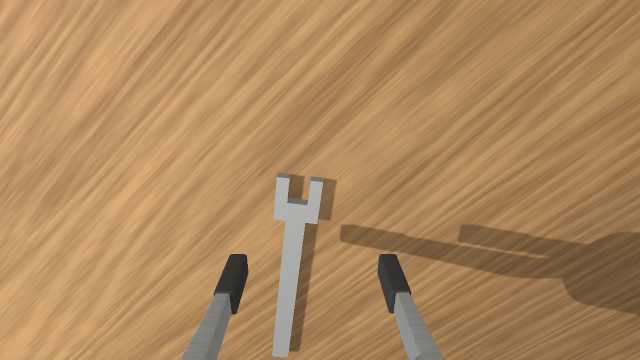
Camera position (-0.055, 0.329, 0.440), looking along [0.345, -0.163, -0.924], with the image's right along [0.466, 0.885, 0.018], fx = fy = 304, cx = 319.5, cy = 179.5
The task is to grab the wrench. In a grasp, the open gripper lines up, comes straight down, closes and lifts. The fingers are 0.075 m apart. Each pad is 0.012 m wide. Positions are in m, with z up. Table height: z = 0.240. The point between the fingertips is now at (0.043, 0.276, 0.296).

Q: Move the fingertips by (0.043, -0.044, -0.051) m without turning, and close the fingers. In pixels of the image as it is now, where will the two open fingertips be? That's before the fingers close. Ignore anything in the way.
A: (243, 283) and (336, 283)

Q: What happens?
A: It's held firmly, and lifts cleanly.

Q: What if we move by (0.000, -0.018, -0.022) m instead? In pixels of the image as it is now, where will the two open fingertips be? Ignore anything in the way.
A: (231, 253) and (347, 252)

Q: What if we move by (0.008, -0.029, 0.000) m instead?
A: (213, 293) and (338, 292)

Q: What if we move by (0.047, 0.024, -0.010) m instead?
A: (322, 292) and (437, 291)

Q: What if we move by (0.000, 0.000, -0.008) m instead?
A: (250, 256) and (375, 255)
